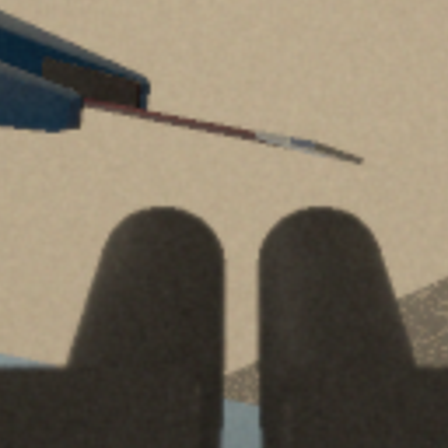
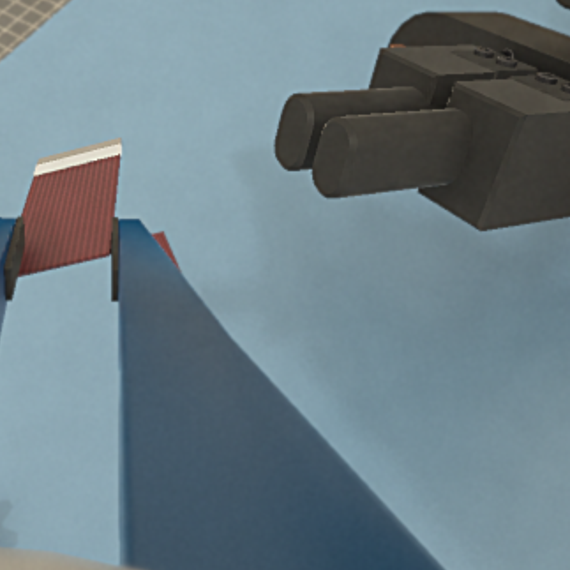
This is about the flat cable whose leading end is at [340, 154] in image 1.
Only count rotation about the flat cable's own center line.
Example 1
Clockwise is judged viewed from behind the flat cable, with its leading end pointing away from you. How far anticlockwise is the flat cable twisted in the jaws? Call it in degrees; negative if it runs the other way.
+16.7

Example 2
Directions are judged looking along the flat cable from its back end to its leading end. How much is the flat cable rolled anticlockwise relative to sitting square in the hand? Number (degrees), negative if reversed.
+16.7

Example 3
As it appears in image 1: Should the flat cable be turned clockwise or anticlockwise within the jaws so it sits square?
Anticlockwise
